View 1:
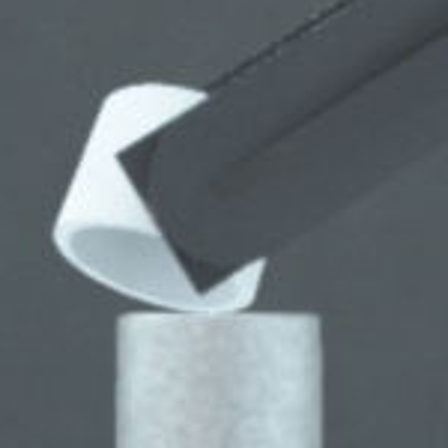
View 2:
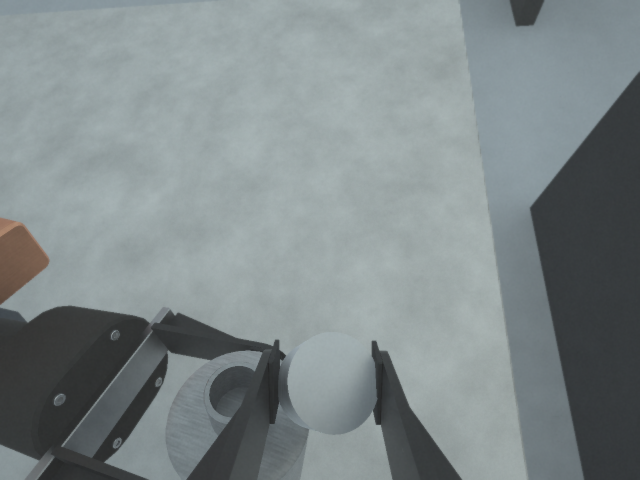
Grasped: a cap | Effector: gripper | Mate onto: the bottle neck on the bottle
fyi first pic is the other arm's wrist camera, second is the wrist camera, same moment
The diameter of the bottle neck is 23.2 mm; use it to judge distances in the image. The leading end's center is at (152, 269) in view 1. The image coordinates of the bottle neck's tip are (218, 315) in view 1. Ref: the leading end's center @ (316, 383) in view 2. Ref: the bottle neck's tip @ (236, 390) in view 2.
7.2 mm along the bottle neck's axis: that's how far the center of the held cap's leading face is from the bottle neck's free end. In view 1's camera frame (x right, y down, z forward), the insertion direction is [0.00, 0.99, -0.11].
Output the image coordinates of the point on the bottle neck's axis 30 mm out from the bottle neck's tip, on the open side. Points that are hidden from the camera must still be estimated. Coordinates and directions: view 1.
(218, 60)
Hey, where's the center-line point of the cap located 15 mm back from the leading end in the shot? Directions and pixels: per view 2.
(329, 381)
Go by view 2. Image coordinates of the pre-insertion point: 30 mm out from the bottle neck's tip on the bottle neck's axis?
(228, 348)
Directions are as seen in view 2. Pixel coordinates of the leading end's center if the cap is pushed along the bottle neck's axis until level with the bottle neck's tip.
(315, 391)
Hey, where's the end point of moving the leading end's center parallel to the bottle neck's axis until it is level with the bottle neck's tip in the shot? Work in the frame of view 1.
(152, 320)
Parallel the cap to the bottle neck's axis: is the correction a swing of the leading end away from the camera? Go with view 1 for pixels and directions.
yes
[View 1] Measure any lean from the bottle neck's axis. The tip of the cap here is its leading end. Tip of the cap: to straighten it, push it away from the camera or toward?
Away
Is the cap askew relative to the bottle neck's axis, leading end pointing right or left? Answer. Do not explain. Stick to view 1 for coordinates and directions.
left
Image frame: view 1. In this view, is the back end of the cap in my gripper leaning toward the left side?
No
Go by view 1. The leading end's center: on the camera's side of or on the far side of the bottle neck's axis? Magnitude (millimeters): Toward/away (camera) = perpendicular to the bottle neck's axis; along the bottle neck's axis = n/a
27.9 mm to the far side
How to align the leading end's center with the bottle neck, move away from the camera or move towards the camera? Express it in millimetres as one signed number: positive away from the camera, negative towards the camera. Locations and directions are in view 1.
-27.9
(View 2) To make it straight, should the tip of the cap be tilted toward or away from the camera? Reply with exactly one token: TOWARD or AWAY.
TOWARD
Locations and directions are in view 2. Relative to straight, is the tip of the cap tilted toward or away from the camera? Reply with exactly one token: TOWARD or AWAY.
AWAY
